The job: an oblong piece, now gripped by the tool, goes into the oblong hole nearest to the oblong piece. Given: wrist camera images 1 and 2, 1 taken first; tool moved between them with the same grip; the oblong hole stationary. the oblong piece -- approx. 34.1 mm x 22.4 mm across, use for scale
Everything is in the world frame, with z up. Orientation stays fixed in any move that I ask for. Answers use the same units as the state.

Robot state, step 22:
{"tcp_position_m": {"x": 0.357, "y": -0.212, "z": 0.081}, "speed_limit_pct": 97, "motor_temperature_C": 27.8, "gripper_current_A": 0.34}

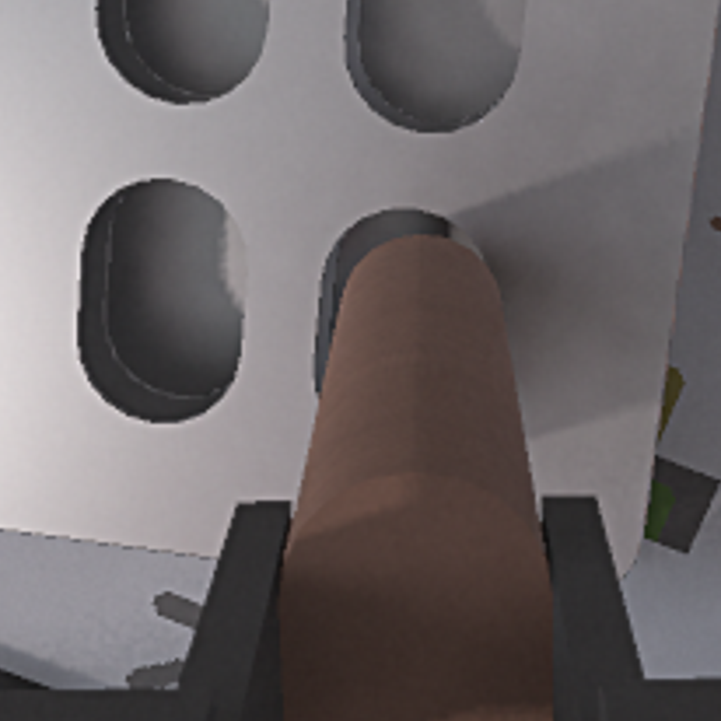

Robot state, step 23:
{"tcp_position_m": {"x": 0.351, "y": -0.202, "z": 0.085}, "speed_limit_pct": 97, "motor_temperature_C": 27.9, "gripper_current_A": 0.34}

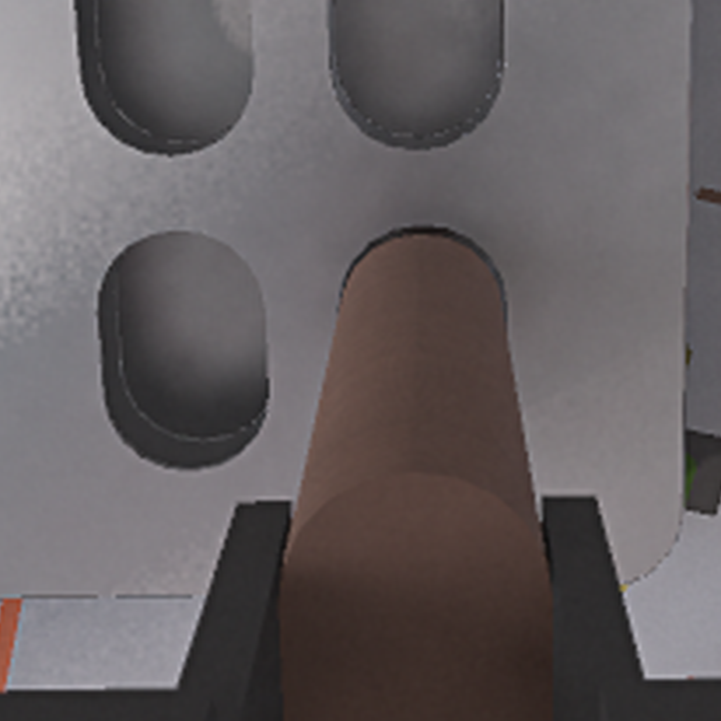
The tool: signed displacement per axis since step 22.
{"x": -0.006, "y": 0.010, "z": 0.004}
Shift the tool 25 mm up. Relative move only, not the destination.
{"x": 0.000, "y": 0.000, "z": 0.025}
